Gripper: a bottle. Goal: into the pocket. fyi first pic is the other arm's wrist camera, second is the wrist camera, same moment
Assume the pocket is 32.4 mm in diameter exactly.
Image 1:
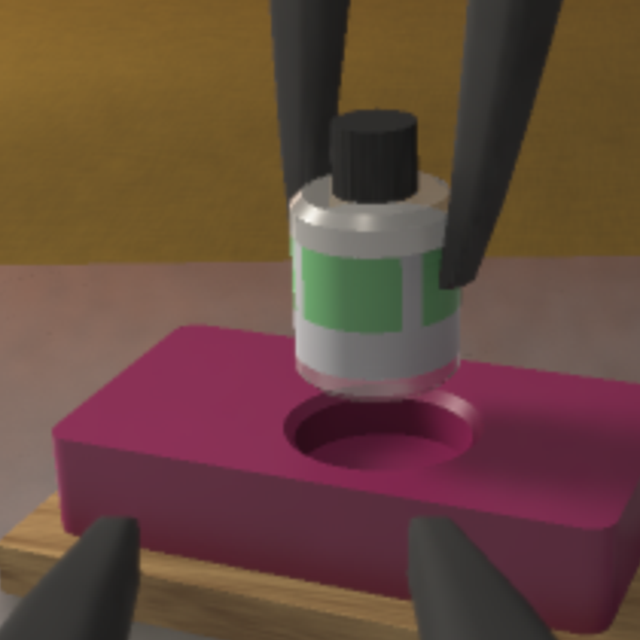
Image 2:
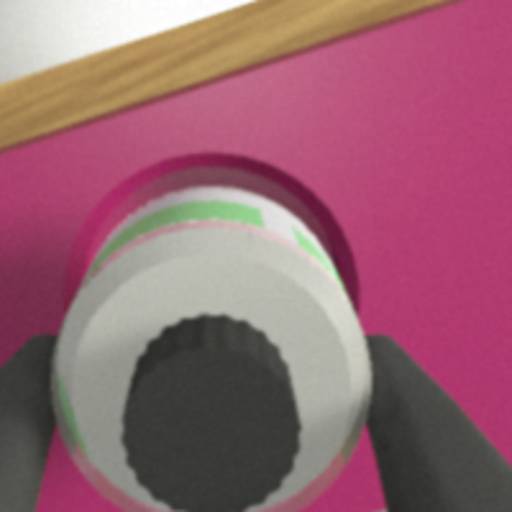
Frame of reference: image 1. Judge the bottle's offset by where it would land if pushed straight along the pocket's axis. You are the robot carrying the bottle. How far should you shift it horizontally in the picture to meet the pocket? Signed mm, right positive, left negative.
+1 mm
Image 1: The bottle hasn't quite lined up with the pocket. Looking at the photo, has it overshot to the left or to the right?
It has overshot to the left.
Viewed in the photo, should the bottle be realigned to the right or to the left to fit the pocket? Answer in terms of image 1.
Right
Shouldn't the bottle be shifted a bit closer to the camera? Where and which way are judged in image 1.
No
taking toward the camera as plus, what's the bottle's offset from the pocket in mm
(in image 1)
+1 mm
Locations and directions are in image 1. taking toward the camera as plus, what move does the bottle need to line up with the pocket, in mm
-1 mm
